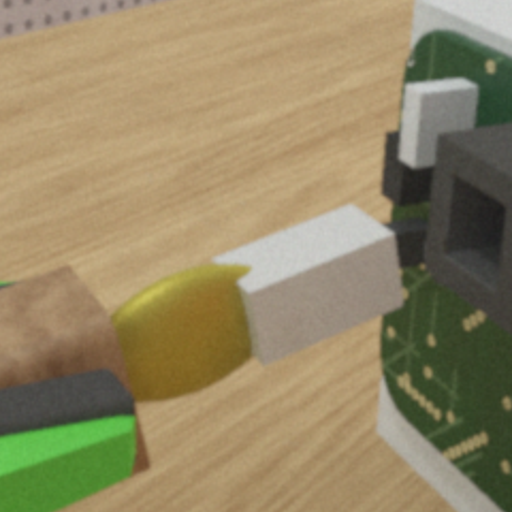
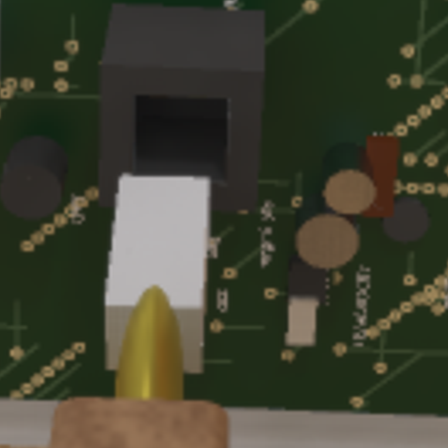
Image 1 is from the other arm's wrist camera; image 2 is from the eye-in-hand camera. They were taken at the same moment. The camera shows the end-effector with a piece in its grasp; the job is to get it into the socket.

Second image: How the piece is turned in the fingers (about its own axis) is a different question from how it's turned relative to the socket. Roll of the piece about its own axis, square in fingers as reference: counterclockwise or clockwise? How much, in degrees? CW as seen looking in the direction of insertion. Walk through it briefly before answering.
Across its tip, its midline runs from (123, 206) to (206, 208)
Square in the fingers, that would run from (123, 206) to (206, 207)
So it's rolled about 1° clockwise
=> 1 degree clockwise
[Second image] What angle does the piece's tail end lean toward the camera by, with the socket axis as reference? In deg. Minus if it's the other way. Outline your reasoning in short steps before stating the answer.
If it were straight, the piece would be seen about 32° from end-on
It's seen about 45° from end-on
Its tail end leans 45 - 32 = 13° away from the camera, so its tip points toward the camera
=> -13
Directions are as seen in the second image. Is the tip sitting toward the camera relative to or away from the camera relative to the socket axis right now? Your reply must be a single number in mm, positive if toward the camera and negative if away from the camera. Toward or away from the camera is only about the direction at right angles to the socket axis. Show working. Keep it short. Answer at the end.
The second image: tip at (165, 207), socket at (180, 139)
The first image: tip at (378, 253), socket at (473, 231)
Let g be the gap along the axis, d the offset away from the second image's camera, and s the offset to the right in the second image
s ≈ -0.9 mm
In the second image it looks 7.0 mm out along the axis: 0.5 g + 0.87 d = 7.0
In the first image it looks 10.7 mm out along the axis: 0.83 g + 0.3 d - 0.48 s = 10.7
Solving: g = 11.9 mm, d = 1.2 mm
=> -1.2
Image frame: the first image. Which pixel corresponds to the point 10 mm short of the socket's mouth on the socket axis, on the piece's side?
(399, 245)
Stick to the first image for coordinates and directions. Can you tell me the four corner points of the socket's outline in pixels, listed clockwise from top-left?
(452, 173), (505, 206), (495, 290), (443, 254)
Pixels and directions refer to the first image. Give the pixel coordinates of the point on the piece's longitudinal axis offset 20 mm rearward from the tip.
(215, 321)
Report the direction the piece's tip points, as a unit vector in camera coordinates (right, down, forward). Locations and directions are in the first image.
[0.86, -0.33, 0.39]
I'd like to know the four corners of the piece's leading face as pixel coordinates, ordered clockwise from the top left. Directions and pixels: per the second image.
(122, 175), (206, 177), (206, 238), (124, 235)
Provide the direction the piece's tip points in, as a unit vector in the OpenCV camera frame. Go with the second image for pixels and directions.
[0.01, -0.54, 0.84]
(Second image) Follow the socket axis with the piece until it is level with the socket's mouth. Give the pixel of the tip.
(170, 148)
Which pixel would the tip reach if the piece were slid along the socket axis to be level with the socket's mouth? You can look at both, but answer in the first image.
(467, 236)
